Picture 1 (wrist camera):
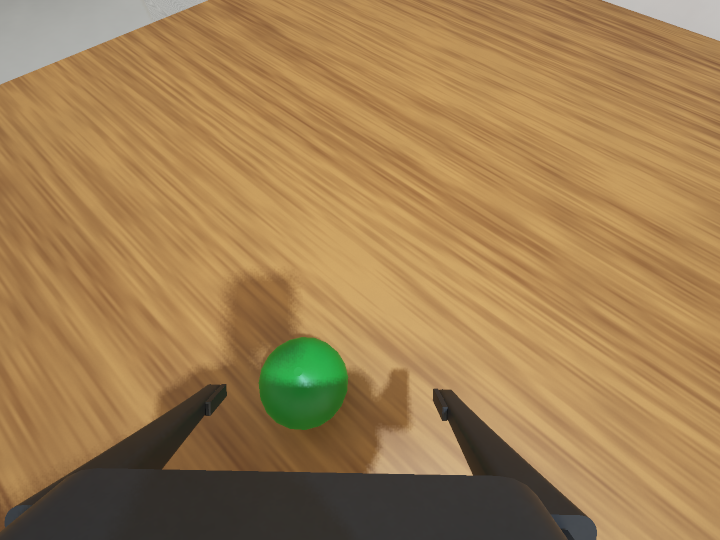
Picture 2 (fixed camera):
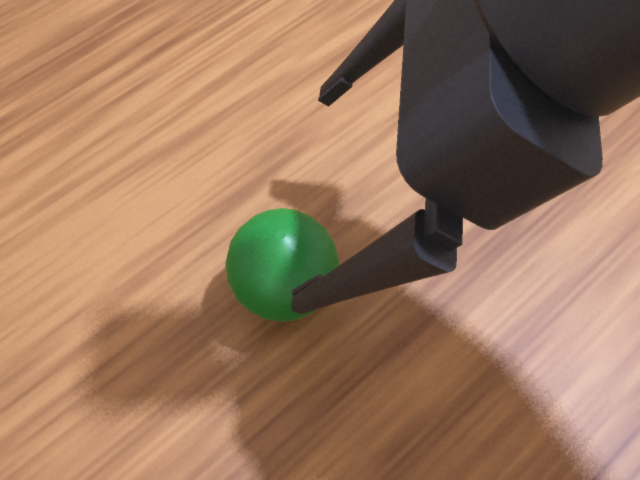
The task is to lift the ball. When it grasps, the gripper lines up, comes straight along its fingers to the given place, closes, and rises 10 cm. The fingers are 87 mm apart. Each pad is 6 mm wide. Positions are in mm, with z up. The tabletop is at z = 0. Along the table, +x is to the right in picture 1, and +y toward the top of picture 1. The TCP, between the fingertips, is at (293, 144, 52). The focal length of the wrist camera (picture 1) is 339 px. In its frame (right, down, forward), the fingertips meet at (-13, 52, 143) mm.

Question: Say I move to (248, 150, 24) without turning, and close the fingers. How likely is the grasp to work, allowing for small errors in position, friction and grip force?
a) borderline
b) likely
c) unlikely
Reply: c

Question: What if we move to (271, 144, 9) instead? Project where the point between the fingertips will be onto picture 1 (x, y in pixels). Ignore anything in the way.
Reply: (292, 406)

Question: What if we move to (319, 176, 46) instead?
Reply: (387, 327)

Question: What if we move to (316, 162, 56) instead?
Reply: (382, 349)
